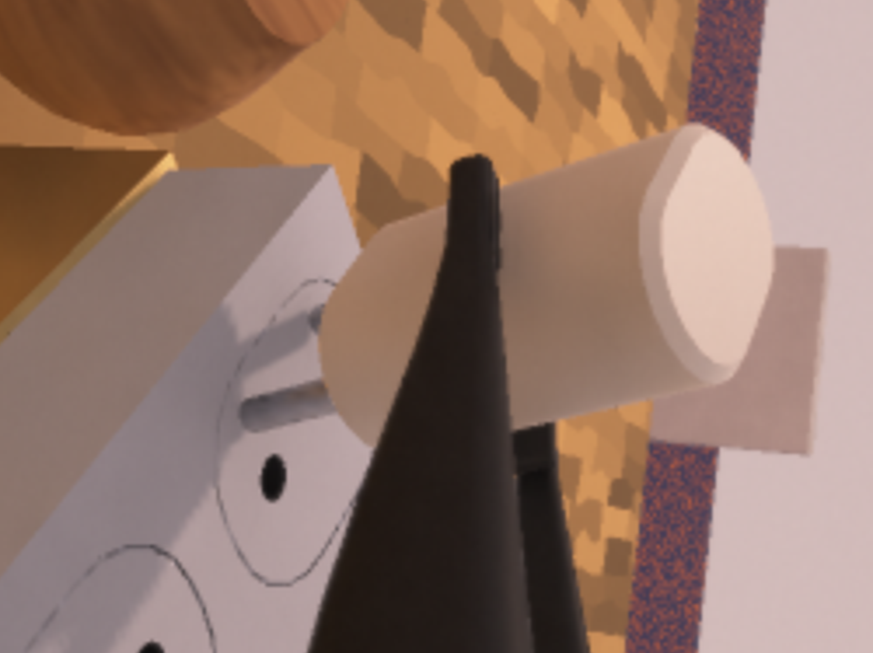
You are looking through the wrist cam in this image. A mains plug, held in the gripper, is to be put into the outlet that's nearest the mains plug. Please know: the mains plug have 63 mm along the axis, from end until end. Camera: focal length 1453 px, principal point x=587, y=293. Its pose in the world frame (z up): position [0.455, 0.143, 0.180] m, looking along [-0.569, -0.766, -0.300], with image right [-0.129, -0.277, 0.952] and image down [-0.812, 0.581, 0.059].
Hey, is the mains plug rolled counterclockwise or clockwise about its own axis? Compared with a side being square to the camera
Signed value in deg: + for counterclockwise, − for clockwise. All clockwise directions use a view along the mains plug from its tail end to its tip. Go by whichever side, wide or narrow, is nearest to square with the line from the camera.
28
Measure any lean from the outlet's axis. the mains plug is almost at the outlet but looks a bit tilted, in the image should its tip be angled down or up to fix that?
its tip should be angled up.
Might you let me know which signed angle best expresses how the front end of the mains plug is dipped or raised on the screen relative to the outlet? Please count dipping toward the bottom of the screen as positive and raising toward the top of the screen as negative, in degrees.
+12°
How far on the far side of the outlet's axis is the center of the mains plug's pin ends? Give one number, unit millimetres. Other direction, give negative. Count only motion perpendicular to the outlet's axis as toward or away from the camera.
-7
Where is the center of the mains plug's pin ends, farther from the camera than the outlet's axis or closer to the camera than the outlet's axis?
Closer
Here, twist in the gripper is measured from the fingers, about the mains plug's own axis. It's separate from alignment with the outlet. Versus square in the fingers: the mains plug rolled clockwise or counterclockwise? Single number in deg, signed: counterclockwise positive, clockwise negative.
0
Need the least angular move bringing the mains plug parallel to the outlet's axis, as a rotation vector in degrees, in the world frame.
[2, -18, 0]
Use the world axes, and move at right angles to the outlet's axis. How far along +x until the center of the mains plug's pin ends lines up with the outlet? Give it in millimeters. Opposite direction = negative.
-11
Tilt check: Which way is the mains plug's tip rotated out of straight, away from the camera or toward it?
The tip is rotated 13° away from the camera.
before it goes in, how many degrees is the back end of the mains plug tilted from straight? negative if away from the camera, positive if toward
+13°
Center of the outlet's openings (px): x=305, y=429
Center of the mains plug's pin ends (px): x=285, y=367
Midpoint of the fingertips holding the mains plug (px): x=504, y=279
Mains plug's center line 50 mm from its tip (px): x=616, y=274
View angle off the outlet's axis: 59 degrees
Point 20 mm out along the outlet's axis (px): x=444, y=434
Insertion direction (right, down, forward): [-0.94, 0.00, 0.34]
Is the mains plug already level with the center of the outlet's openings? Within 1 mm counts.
Yes
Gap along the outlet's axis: 1 mm
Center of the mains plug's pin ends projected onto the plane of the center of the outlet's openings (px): x=278, y=367
